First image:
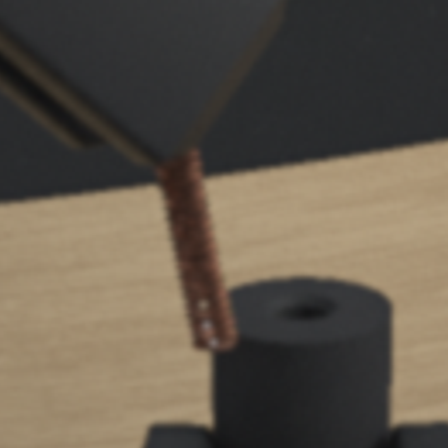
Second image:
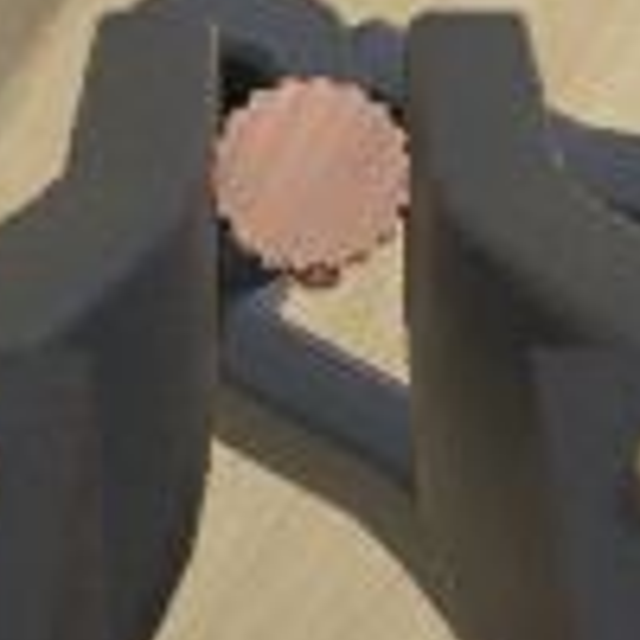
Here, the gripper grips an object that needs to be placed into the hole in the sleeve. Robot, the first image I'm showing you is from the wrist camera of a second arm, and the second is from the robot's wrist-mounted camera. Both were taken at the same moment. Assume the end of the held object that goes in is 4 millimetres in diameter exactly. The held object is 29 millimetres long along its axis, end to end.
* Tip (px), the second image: [317, 261]
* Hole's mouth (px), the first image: [301, 307]
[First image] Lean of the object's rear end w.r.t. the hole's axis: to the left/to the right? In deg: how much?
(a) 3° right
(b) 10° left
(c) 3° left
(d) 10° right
b
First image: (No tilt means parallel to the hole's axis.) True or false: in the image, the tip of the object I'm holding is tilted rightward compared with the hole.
True
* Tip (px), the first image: [215, 344]
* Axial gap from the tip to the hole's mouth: 0.4 mm
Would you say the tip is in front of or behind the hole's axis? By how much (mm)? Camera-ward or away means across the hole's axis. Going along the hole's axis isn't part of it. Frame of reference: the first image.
In front, 9.7 mm
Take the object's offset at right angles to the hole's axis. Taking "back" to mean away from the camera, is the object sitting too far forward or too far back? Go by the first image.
too far forward
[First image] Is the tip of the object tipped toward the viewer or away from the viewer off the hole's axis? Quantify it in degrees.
Toward, 4°
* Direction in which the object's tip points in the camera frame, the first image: [0.19, 0.98, -0.01]
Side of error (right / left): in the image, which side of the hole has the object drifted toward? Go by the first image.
Left
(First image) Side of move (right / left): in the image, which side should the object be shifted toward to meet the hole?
Right
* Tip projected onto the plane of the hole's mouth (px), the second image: [316, 263]
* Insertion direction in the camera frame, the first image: [0.01, 1.00, 0.05]
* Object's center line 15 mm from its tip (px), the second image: [314, 220]
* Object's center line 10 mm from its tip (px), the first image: [191, 231]
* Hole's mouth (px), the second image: [235, 90]
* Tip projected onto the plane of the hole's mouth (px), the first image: [215, 349]
